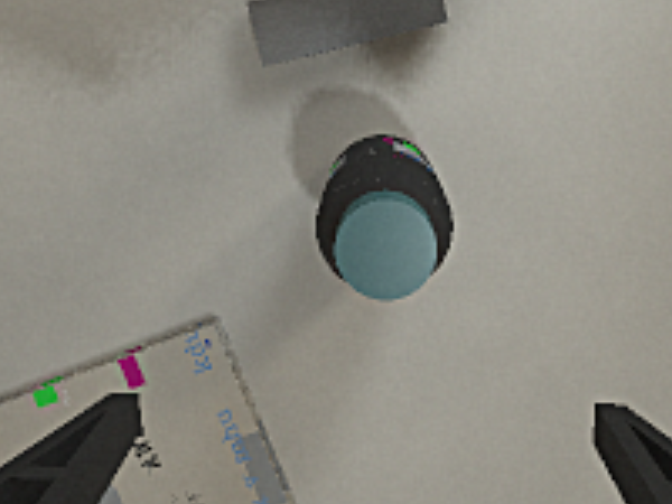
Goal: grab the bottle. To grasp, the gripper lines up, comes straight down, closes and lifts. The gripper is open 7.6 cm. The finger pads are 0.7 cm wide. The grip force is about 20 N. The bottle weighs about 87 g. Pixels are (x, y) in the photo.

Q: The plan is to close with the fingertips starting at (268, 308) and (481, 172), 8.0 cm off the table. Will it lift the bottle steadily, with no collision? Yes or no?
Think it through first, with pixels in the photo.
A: Way in: clear.
The fingers overlap it by 2.1 cm from their tips.
Width at the pads: 3.2 cm
Once gripped, the pads press on it about 30° from head-on.
Weight: about 87 g
Center of mass: (383, 210), 0.1 cm horizontally from the middle of where it's gripped
The pads can hold that.
Answer: Yes
